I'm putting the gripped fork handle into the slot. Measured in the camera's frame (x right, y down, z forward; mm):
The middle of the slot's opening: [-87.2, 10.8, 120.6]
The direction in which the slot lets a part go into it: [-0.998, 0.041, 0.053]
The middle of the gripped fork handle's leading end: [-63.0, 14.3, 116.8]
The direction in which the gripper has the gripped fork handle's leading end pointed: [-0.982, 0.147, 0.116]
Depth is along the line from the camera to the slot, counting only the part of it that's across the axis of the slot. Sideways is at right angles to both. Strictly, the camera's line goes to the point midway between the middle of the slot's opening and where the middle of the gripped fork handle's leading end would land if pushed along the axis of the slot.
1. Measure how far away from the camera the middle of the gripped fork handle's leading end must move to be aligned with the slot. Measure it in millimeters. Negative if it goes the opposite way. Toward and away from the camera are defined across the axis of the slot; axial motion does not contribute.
2
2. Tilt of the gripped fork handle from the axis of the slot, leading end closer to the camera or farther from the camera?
farther
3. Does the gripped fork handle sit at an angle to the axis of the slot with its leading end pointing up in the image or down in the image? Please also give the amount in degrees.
6° down
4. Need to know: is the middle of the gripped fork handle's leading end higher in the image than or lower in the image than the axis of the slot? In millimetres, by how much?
5 mm lower
